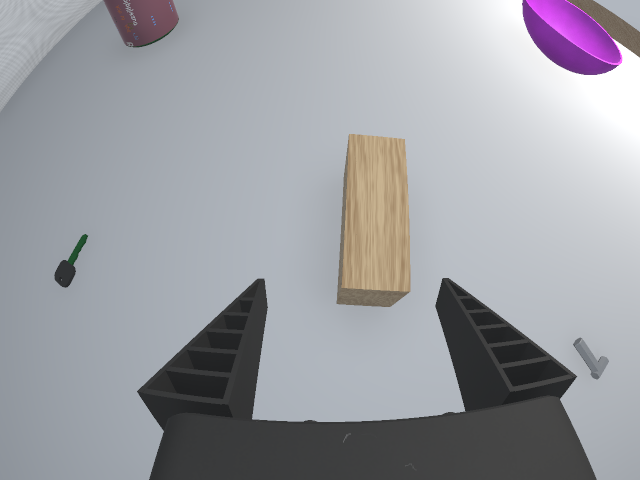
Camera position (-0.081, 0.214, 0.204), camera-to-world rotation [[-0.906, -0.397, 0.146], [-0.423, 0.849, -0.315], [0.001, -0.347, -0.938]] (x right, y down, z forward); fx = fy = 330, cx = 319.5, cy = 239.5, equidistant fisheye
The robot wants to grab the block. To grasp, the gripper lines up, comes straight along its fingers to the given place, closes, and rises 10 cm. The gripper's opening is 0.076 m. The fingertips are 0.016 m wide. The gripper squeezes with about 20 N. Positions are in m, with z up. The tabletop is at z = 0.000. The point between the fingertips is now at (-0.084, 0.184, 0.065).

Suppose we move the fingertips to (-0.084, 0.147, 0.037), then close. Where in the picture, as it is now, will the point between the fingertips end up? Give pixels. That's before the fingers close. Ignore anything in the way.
(376, 242)

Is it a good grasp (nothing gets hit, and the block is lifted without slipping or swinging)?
Yes

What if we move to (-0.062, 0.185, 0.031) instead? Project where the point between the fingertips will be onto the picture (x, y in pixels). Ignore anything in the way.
(309, 291)

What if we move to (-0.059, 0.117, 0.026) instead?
(353, 191)

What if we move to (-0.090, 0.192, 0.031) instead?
(352, 324)

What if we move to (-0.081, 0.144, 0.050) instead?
(377, 228)
